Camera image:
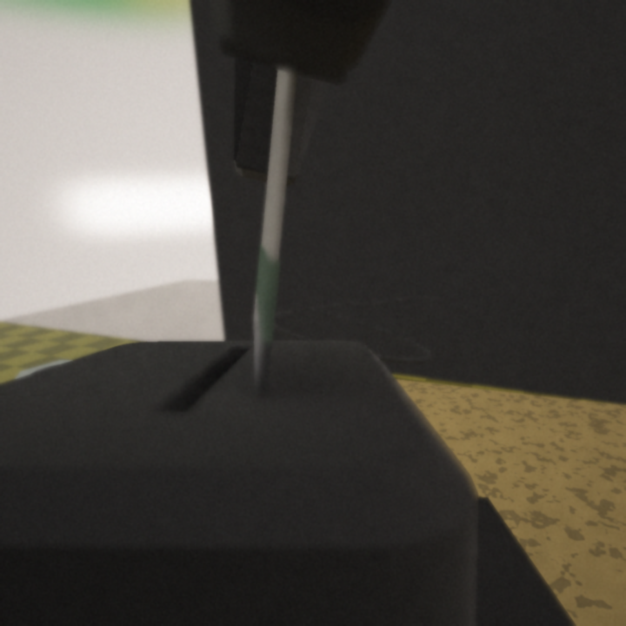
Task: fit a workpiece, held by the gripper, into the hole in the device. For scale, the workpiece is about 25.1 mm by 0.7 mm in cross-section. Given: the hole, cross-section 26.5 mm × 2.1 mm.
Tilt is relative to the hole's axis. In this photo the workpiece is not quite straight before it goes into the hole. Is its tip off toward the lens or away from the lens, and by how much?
Away from the lens, 7°
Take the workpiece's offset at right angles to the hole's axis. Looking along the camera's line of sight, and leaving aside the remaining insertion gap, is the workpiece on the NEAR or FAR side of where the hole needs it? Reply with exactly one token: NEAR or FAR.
FAR
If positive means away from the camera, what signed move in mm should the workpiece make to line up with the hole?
-1.5 mm
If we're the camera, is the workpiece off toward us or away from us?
away from us
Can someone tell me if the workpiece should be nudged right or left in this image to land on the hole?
It should be nudged left.
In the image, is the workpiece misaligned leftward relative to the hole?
No
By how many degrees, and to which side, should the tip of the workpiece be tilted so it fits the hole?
6° to the right
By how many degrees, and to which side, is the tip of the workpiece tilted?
6° to the left
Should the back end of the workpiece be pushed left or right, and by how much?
Left, 6°
